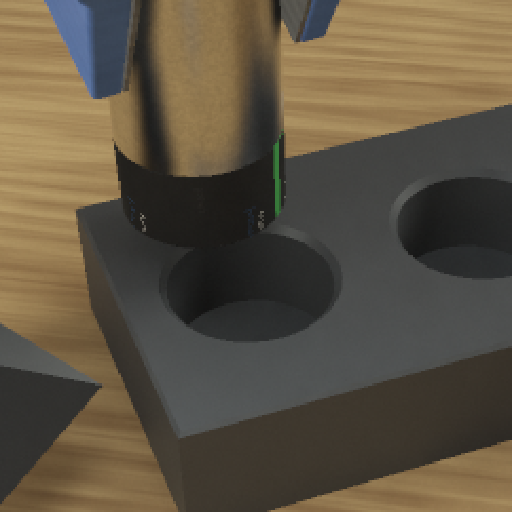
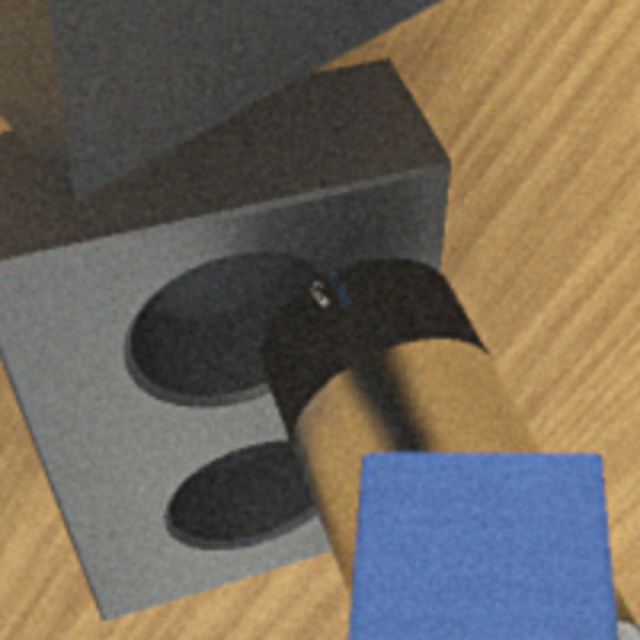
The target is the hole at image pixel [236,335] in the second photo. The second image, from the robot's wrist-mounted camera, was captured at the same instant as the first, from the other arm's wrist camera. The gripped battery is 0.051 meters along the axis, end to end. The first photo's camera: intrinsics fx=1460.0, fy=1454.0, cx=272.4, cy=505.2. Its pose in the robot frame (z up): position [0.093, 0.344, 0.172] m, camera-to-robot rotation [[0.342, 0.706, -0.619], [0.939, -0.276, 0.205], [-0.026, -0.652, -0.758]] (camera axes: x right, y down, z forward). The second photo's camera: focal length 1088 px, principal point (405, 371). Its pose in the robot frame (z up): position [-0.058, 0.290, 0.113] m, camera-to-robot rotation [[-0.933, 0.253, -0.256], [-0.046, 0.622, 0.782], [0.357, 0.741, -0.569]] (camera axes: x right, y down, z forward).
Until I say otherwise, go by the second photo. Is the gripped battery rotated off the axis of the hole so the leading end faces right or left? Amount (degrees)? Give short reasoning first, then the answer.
Leading end at (358, 332)
10 mm back along its center line: (386, 391)
If it were straight, that would be at (386, 391)
The difference has a component of 0.2 px right
At about 8.26 px/mm, that's 0.2 / 8.26 = 0.0 mm
Its tail end leans asin(0.0 / 10) = 0° that way
Answer: 0°
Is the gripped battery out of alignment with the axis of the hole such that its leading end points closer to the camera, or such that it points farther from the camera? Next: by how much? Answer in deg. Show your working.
Leading end at (358, 332)
10 mm back along its center line: (386, 391)
If it were straight, that would be at (386, 391)
The difference has a component of 0.0 px farther from the camera
At about 4.66 px/mm, that's 0.0 / 4.66 = 0.0 mm
Its tail end leans asin(0.0 / 10) = 0° that way
Answer: 0°
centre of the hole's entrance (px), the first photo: (250, 279)
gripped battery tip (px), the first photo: (203, 197)
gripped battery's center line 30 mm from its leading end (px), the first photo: (190, 28)
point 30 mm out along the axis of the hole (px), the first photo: (242, 116)
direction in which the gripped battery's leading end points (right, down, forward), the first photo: [0.03, 0.65, 0.76]
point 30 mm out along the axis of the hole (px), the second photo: (308, 527)
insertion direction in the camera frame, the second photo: [-0.36, -0.74, 0.57]
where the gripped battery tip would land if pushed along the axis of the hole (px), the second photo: (342, 295)
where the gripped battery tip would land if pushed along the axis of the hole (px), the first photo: (206, 230)
